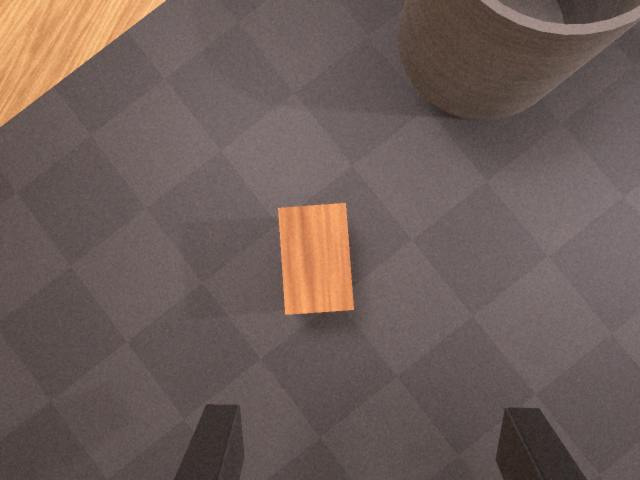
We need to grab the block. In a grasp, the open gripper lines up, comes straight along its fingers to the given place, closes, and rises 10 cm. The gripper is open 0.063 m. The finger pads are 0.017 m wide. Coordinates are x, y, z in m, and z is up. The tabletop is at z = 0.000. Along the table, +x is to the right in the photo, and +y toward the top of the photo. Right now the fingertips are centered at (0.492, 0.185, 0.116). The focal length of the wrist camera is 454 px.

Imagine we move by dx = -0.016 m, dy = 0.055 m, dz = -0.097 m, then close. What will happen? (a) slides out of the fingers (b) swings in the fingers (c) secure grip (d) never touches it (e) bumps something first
c

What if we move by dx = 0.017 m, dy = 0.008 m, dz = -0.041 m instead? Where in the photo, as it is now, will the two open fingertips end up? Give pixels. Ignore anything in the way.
(315, 362) and (503, 364)

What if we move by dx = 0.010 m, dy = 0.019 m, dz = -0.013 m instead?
(288, 345) and (516, 347)

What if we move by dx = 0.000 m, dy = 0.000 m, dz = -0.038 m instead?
(264, 389) and (456, 391)

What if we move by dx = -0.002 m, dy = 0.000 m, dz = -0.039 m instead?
(260, 388) and (450, 390)
